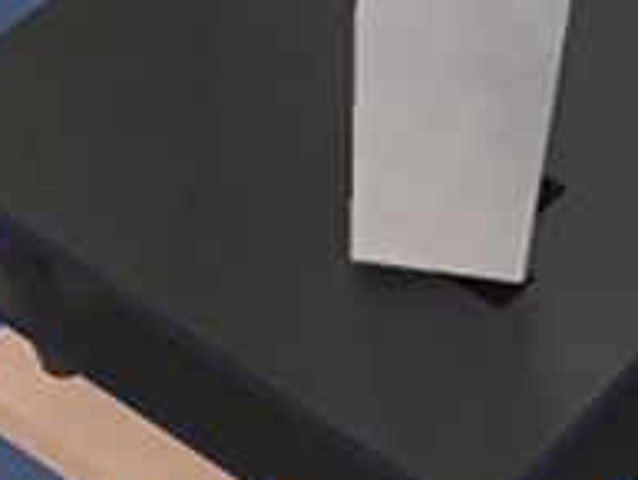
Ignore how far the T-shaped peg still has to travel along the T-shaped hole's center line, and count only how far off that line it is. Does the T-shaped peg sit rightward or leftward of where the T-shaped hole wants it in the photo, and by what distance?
Leftward, 4 mm
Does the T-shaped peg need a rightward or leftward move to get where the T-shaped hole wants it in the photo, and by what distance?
Rightward, 4 mm
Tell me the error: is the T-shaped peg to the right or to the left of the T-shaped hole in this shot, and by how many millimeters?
To the left, 4 millimeters
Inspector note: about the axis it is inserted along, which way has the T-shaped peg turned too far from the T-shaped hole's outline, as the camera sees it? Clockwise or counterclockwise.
counterclockwise
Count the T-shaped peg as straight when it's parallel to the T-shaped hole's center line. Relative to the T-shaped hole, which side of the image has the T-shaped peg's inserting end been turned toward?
Left
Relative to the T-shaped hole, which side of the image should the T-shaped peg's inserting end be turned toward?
Right
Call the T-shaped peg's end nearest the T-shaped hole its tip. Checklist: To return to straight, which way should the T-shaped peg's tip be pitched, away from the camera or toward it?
The tip should be pitched 5° toward the camera.
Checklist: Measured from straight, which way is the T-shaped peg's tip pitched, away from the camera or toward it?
The tip is pitched 5° away from the camera.
